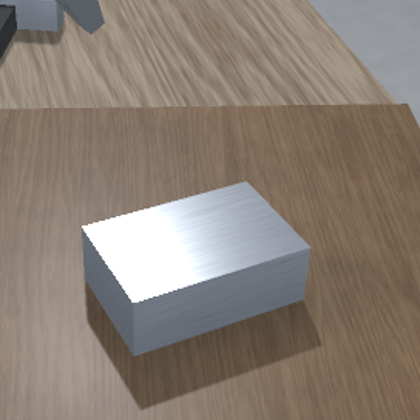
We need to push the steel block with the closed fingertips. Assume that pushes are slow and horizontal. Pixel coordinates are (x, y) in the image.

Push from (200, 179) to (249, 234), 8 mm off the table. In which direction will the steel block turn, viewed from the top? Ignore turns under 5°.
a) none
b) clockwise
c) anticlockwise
b
